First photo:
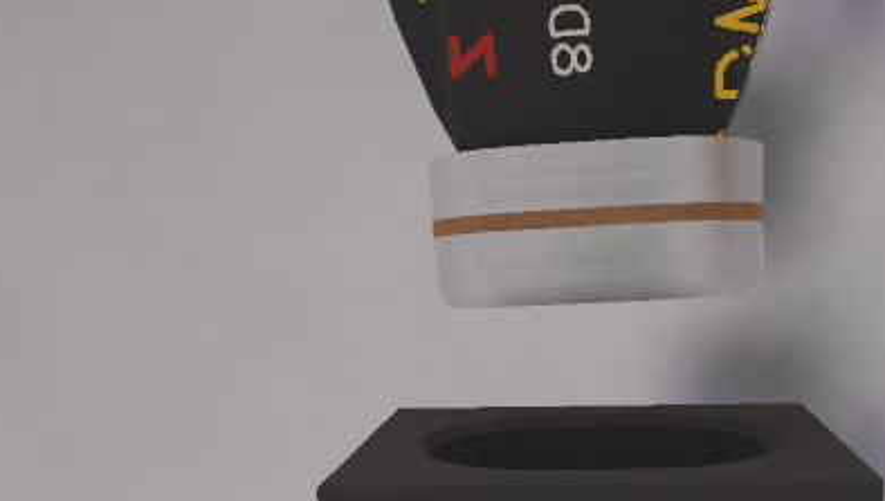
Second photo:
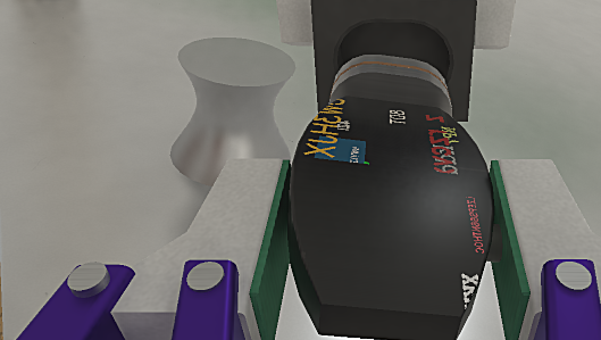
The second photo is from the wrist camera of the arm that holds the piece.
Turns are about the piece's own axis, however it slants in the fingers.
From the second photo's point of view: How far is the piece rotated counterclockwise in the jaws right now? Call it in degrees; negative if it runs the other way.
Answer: -8
